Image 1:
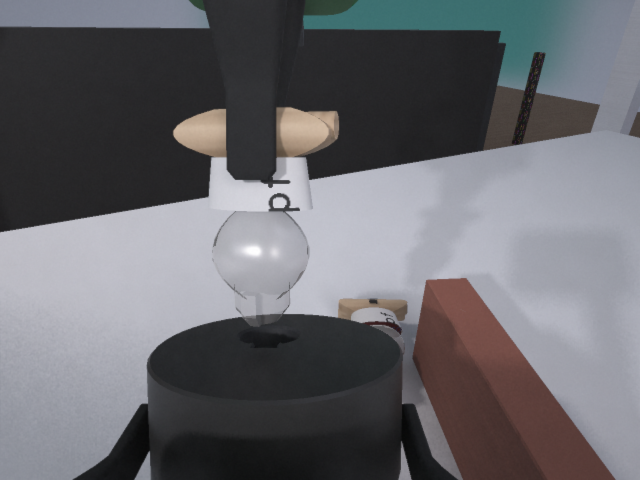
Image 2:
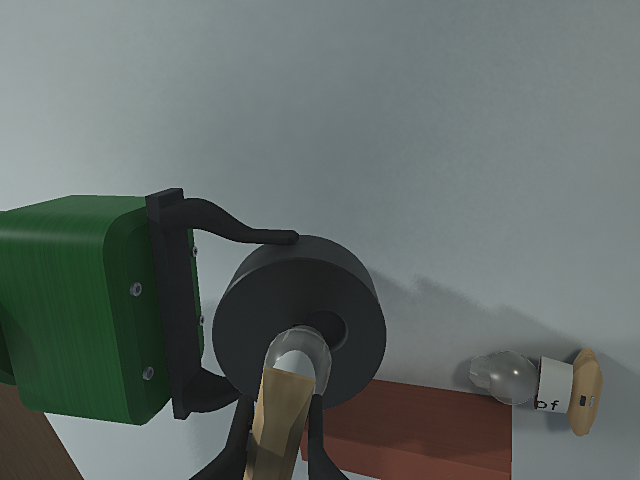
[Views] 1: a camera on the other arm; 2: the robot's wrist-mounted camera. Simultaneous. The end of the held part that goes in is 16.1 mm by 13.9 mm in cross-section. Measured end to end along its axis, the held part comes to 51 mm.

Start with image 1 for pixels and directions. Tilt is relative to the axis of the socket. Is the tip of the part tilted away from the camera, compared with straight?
Yes
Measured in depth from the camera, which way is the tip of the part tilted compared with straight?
Away from the camera
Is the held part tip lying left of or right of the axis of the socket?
left
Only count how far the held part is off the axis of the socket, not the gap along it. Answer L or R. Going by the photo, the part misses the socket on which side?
L
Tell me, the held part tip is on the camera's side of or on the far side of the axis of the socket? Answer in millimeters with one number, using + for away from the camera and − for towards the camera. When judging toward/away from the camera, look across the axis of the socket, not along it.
-5.7
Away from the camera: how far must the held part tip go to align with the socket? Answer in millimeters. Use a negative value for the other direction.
5.7
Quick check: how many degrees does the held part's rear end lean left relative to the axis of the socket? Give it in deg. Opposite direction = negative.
1
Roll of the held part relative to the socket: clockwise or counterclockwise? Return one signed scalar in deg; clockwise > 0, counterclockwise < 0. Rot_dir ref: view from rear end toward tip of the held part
13
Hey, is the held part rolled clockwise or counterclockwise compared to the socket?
clockwise
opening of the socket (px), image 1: (269, 334)
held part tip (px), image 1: (263, 317)
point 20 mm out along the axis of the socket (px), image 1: (268, 260)
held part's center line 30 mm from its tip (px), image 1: (259, 199)
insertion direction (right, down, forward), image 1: [0.00, 1.00, 0.09]
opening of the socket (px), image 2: (323, 331)
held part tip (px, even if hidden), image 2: (305, 339)
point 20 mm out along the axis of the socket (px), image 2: (324, 365)
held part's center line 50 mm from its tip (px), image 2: (270, 455)
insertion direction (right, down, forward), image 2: [0.00, -0.28, 0.96]
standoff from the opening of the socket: 6.2 mm
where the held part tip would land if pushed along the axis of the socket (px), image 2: (306, 329)
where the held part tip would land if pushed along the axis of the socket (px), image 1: (263, 341)
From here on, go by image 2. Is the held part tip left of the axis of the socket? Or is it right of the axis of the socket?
left
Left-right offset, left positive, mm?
5.9 mm
